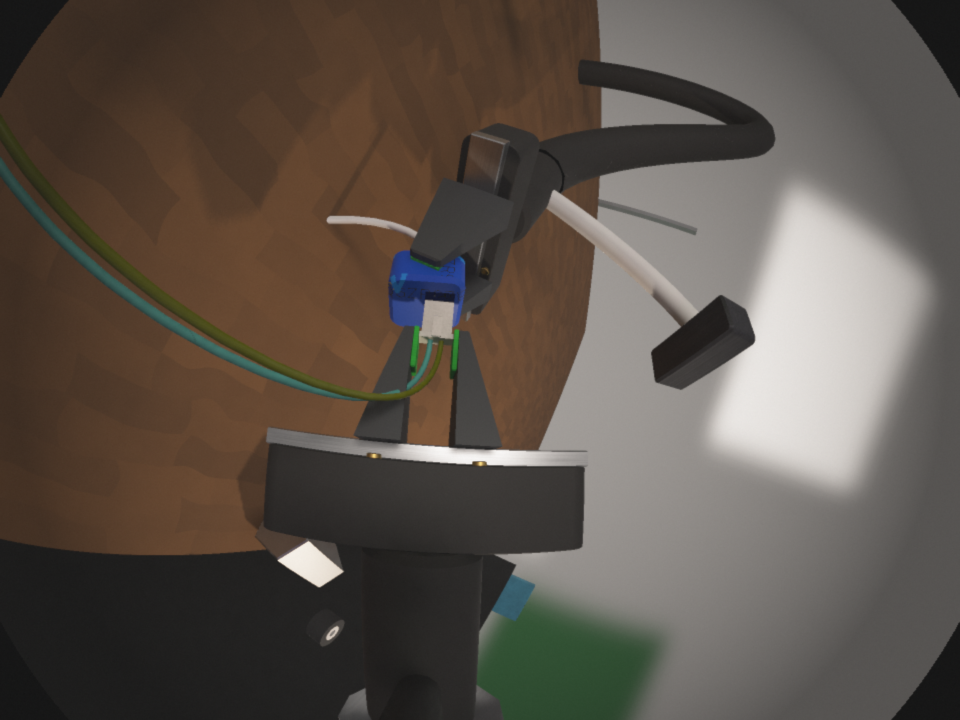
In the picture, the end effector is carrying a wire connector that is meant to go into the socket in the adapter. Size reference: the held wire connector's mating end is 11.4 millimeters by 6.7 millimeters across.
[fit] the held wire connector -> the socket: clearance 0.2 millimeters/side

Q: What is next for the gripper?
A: Swing the wire connector's rear end 3° right and 15° to the near side, pivoting on its leading end. Move the wire connector 2.3 mm to the near side. Then guide it straight in.
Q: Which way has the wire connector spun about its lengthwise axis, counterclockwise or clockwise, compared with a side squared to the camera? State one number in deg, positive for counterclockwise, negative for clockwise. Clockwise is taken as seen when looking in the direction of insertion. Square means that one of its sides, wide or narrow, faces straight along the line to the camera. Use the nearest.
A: 0
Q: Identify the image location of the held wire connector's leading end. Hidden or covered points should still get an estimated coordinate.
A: x=439, y=304
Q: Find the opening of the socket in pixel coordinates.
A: x=439, y=298
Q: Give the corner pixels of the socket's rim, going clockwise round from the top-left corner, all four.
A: x=425, y=291, x=455, y=293, x=453, y=306, x=424, y=304
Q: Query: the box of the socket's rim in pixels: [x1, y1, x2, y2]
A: [424, 291, 455, 306]
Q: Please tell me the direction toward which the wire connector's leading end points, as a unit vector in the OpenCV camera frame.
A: [0.04, -0.95, 0.32]
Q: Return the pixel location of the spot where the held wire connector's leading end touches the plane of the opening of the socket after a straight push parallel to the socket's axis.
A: x=439, y=302
